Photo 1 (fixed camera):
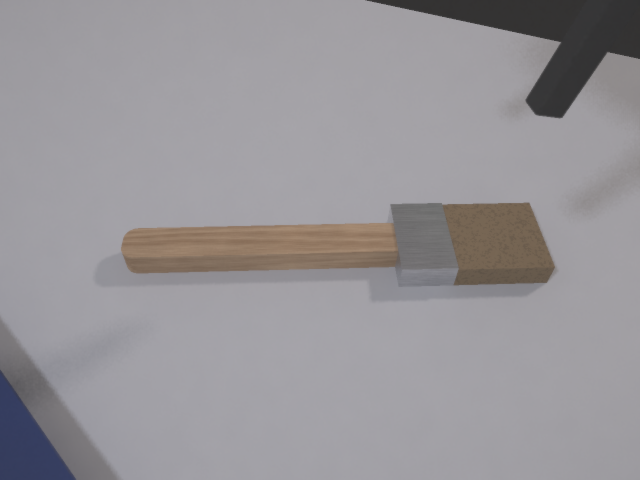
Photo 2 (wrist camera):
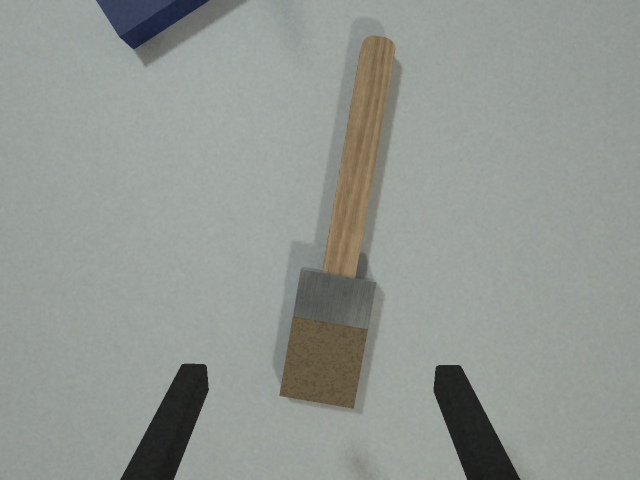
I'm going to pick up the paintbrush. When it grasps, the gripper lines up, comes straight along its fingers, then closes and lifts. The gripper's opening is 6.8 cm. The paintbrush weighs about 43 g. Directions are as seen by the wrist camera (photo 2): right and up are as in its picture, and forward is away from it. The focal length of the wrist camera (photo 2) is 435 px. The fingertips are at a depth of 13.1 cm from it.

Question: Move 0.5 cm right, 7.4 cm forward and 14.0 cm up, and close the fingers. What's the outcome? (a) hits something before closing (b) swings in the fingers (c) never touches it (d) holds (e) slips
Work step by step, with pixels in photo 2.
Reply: Open fingertips: (259, 30) and (403, 30)
Their height above the table: 3.6 cm
Way in: clear.
Between the pads: nothing. They close 2.4 cm short of it.
Answer: c

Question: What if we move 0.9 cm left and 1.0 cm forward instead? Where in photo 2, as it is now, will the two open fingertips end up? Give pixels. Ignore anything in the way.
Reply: (187, 367) and (397, 368)

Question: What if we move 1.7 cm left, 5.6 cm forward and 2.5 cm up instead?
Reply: (200, 278) and (359, 279)
